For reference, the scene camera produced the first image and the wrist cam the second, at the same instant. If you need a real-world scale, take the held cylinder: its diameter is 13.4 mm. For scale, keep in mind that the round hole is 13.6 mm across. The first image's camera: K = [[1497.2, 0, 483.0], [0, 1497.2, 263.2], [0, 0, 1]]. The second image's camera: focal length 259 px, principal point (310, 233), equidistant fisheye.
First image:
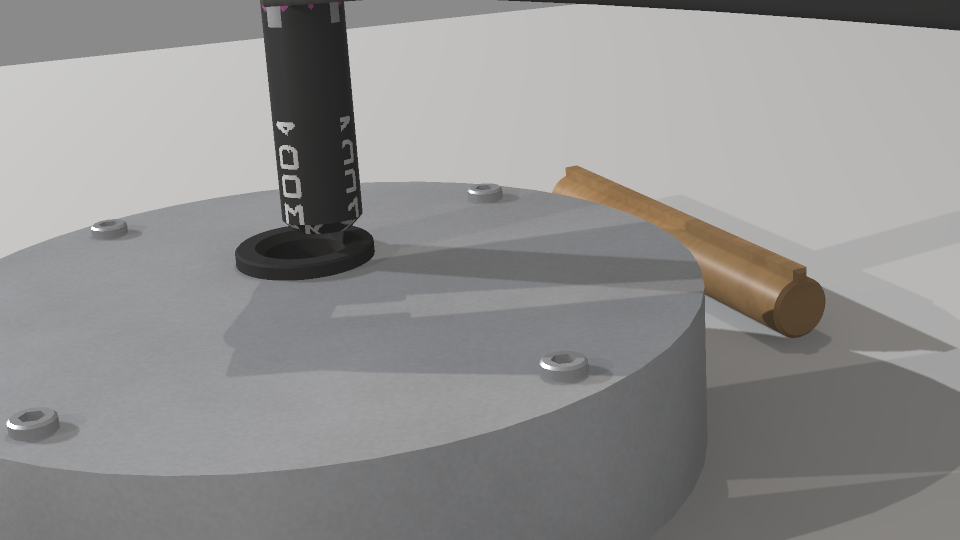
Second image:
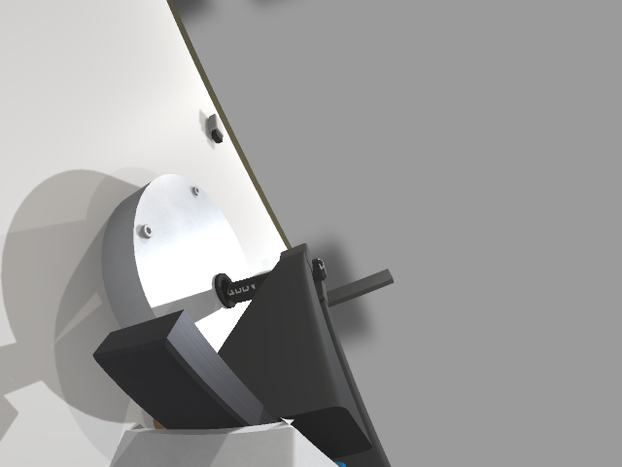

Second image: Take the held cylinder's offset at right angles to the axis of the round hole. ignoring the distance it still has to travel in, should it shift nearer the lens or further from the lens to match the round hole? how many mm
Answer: further from the lens, 2.3 mm
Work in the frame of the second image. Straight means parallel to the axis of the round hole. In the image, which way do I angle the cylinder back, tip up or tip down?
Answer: Tip down
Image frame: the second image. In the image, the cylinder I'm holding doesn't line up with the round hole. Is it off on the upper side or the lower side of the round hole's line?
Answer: lower
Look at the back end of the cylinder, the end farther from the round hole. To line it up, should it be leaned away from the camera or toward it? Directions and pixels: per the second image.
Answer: Toward it
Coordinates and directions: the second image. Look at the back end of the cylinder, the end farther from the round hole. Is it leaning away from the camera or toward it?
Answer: Away
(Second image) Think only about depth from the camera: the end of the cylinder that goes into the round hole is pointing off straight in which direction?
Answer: Toward the camera
